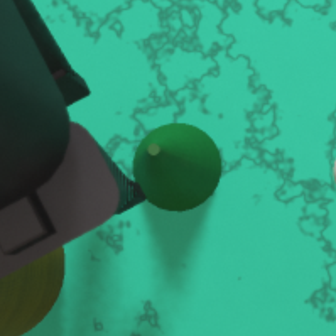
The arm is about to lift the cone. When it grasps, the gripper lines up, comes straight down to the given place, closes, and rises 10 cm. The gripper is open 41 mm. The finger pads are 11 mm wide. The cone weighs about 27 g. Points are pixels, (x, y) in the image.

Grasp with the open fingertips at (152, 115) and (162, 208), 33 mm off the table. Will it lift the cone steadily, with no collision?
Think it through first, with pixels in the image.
Way in: clear.
The fingers overlap it by 21 mm from their tips.
Width at the pads: 19 mm
Once gripped, the pads press on it about 20° from head-on.
Weight: about 27 g
Center of mass: (171, 162), 3 mm horizontally from the middle of where it's gripped
The pads can hold that.
Answer: Yes.
